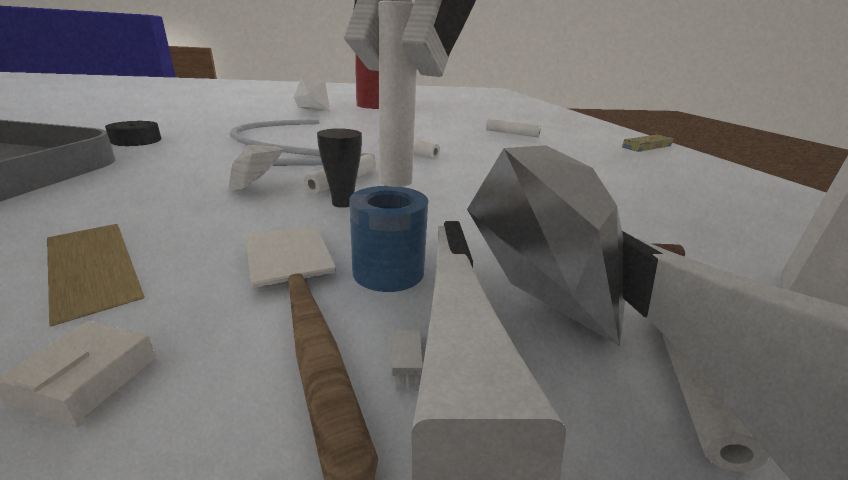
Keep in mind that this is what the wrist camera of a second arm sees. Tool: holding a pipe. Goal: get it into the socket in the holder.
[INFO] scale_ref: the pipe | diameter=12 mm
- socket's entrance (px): [389, 199]
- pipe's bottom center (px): [395, 181]
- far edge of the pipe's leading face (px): [395, 176]
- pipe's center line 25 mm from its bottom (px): [397, 109]
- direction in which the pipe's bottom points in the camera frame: [-0.05, 0.88, 0.46]
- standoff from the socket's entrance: 6 mm
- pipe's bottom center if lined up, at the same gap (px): [389, 182]
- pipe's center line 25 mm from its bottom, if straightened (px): [397, 109]
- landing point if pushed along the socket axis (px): [395, 197]
